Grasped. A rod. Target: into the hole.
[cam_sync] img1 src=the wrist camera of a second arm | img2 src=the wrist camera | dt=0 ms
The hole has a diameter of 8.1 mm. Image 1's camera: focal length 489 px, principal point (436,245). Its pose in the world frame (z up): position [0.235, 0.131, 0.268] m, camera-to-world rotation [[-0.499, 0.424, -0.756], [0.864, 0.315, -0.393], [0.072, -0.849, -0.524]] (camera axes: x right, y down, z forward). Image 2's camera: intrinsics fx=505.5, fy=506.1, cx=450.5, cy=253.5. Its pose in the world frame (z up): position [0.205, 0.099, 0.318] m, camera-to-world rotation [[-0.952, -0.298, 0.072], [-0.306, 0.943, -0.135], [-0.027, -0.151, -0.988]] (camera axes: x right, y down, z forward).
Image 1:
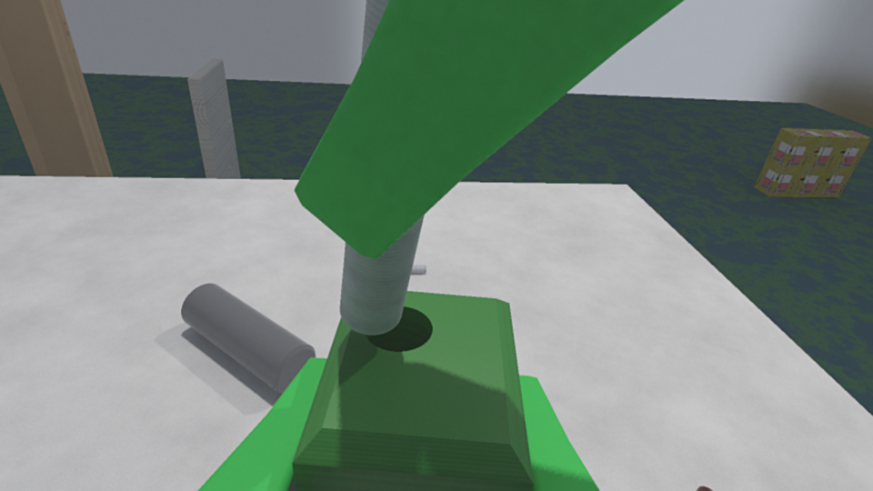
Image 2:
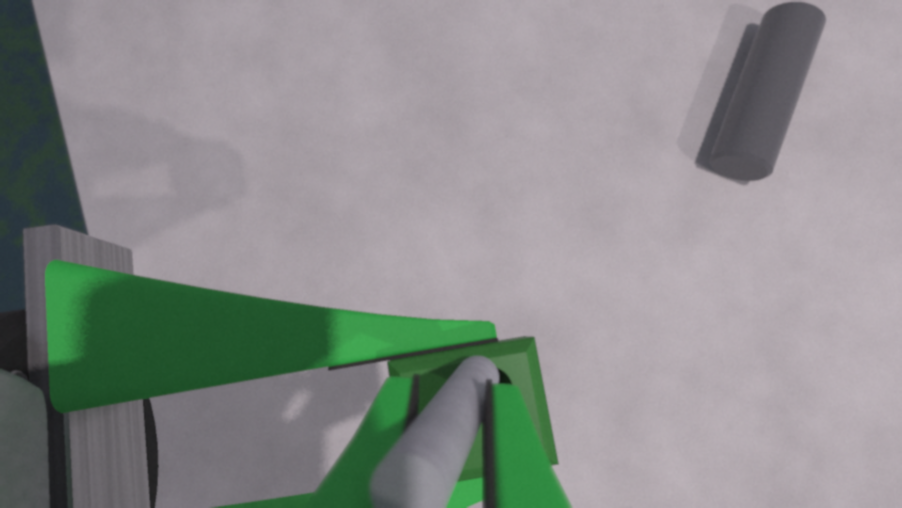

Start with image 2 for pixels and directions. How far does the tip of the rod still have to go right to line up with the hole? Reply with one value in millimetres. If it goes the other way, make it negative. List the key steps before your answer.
Leading end at (478,376), hole at (489,390)
Gap along the axis ≈ 3.7 mm
Pushed straight in, it lands at (477,374)
Its miss has a component of 12.2 px left
Scale that way ≈ 5.85 px/mm
Offset = 12.2 / 5.85 = 2.1 mm
Final answer: 2.1
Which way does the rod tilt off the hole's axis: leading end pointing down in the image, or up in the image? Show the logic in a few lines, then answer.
Leading end at (478,376)
30 mm back along its center line: (435,447)
If it were straight, that would be at (488,401)
The difference has a component of 47.8 px down in the image
At about 9.81 px/mm, that's 47.8 / 9.81 = 4.9 mm
Its tail end leans asin(4.9 / 30) = 9° that way, so its leading end points up in the image
Final answer: Up
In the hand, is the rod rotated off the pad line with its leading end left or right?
Right
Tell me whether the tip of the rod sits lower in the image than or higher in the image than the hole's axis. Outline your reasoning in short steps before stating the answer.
Leading end at (478,376), hole at (489,390)
Gap along the axis ≈ 3.7 mm
Pushed straight in, it lands at (477,374)
Its miss has a component of 15.9 px up in the image
Scale that way ≈ 6.01 px/mm
Offset = 15.9 / 6.01 = 2.6 mm
Final answer: Higher
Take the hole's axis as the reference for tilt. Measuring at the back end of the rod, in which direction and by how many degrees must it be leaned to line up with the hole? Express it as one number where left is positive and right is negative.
-11°
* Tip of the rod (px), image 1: (371,309)
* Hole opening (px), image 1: (398,327)
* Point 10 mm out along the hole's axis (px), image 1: (401,255)
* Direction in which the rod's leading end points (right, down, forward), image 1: [-0.19, 0.71, 0.68]
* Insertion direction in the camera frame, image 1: [-0.07, 0.85, 0.51]
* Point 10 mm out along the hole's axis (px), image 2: (493,398)
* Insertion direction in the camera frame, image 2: [0.02, 0.15, 0.99]
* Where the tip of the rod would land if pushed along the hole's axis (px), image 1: (371,334)
